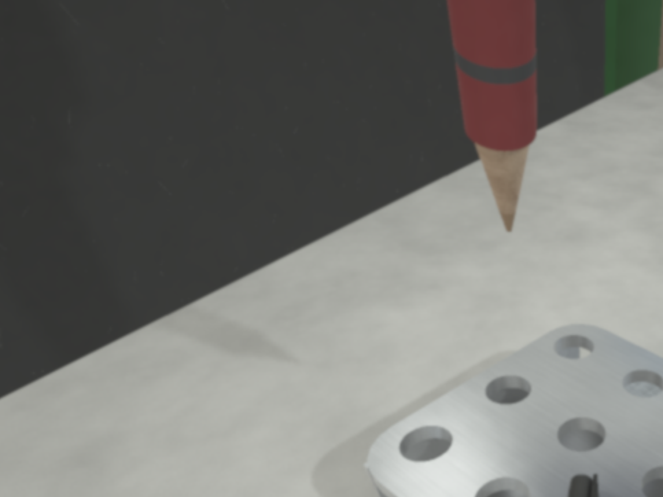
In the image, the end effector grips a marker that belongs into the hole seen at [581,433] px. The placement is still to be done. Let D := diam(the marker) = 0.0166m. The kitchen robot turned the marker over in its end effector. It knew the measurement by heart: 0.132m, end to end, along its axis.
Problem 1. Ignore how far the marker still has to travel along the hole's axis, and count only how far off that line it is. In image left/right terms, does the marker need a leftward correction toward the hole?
No
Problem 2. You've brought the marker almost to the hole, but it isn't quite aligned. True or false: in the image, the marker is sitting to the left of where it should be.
True
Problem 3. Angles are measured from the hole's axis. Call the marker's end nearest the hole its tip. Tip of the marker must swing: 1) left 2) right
2
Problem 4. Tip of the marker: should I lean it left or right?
Right.
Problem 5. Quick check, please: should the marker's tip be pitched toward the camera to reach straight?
Yes
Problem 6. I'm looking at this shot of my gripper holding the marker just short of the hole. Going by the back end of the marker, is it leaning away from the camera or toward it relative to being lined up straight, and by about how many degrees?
Toward the camera, 18°
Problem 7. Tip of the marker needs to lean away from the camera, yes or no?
No
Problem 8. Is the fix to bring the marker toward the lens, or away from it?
Away from the lens, 4.2 mm.
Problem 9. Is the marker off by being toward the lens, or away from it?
Toward the lens, 4.2 mm.
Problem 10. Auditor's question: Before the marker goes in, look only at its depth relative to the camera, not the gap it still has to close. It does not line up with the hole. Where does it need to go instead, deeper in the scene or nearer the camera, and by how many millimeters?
Deeper in the scene, 4.2 mm
